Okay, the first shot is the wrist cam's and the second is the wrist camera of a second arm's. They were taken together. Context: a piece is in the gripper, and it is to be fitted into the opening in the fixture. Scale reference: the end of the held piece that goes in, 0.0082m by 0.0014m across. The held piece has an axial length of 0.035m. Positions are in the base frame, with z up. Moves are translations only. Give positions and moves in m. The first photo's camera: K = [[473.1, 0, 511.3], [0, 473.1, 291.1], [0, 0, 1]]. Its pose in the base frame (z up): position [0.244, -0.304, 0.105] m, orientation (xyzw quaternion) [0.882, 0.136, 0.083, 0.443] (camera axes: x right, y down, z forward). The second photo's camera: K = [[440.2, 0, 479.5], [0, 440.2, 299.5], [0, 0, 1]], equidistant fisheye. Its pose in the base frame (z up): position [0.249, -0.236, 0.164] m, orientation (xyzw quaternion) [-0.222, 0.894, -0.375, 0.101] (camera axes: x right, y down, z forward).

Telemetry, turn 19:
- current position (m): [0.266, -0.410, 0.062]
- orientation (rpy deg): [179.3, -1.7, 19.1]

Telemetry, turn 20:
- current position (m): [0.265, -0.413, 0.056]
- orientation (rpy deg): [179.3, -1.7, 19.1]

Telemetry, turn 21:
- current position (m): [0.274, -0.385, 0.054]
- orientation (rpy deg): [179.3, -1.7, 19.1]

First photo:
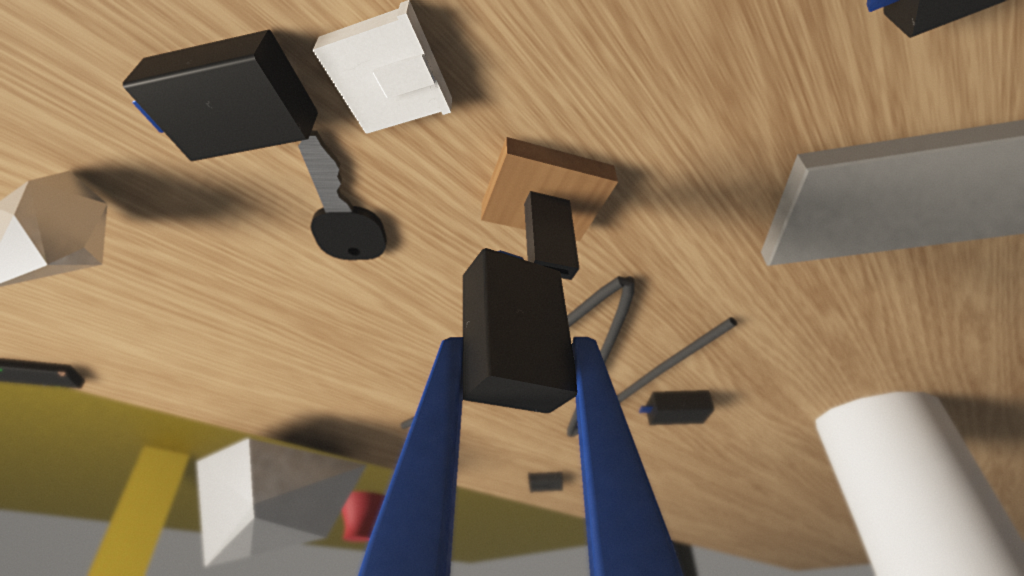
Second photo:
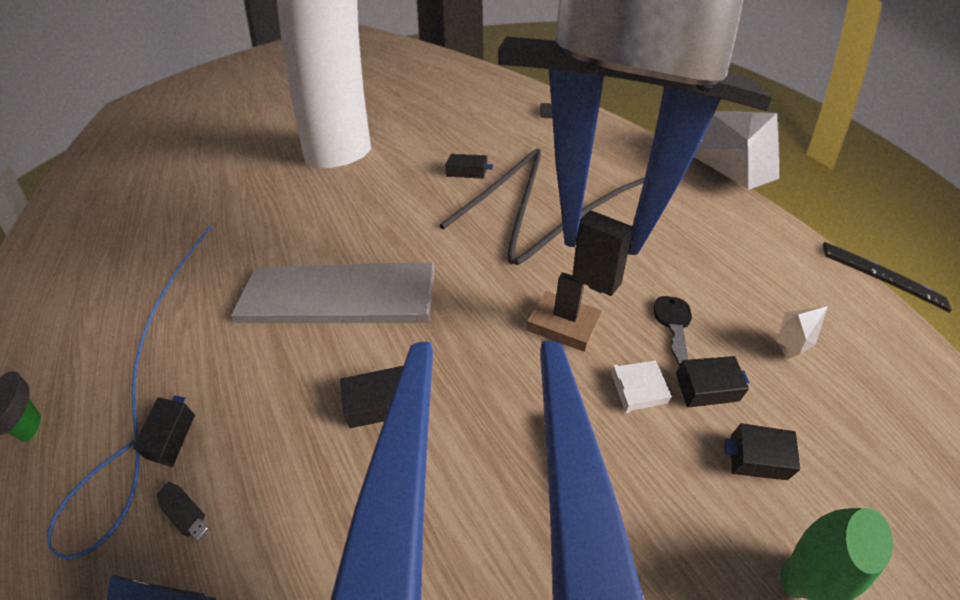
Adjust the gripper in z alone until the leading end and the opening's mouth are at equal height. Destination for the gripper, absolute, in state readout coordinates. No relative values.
[0.274, -0.385, 0.054]

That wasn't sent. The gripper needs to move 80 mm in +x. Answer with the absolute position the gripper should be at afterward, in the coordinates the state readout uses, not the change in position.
[0.354, -0.385, 0.054]

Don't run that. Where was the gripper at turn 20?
[0.265, -0.413, 0.056]
